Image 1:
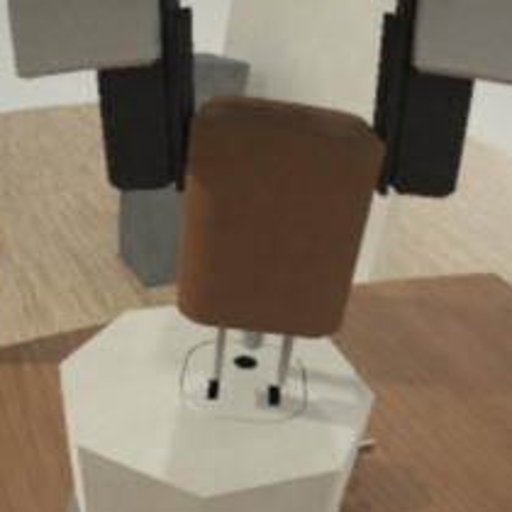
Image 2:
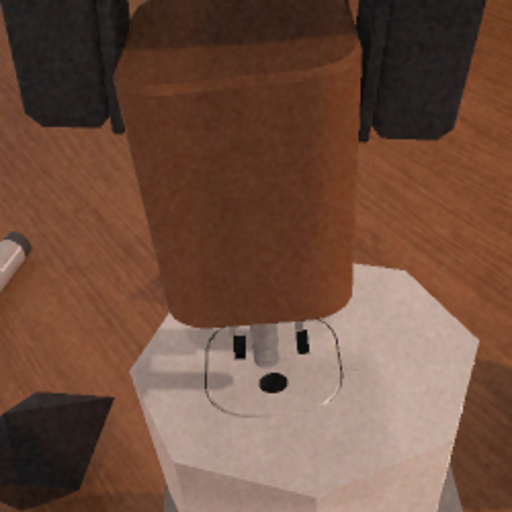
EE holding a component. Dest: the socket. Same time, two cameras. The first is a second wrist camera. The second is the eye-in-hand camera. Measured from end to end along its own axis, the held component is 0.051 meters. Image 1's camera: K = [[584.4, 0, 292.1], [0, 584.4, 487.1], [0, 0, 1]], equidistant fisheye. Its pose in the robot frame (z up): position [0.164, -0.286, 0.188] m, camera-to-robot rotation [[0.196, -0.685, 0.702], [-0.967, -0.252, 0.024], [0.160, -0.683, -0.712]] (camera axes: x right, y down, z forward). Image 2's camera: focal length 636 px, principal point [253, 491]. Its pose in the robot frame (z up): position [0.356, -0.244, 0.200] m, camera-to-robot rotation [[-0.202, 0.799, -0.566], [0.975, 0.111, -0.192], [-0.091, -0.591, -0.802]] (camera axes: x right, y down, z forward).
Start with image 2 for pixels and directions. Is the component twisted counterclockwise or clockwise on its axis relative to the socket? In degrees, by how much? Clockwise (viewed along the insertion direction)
1.1 deg clockwise

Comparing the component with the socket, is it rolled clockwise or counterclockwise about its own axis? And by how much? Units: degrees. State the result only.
1.1 deg clockwise

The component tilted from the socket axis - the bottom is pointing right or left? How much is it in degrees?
0.0 deg

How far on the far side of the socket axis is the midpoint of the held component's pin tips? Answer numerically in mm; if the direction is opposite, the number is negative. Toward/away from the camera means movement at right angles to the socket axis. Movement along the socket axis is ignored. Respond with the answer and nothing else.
1
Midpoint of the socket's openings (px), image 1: [244, 377]
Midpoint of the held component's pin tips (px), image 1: [250, 360]
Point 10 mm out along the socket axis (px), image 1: [250, 338]
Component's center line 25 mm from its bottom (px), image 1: [267, 250]
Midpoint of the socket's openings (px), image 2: [272, 362]
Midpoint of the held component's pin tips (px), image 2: [266, 340]
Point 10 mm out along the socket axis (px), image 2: [268, 321]
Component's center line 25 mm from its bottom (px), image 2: [254, 217]
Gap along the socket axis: 5 mm
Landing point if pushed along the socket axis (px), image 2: [268, 360]
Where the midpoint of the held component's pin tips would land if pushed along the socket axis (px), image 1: [248, 379]
